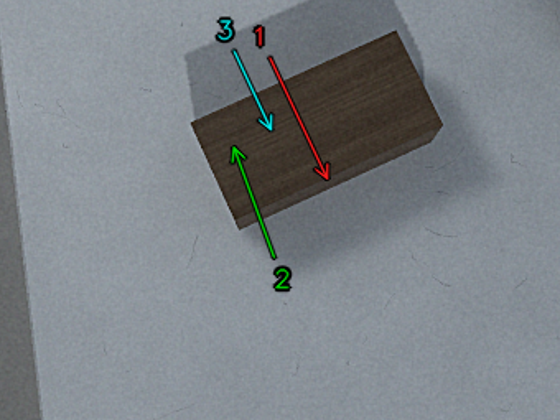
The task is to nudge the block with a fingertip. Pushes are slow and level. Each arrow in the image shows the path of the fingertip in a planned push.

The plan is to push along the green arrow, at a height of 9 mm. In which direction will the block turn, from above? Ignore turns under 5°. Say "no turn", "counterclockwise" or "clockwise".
clockwise
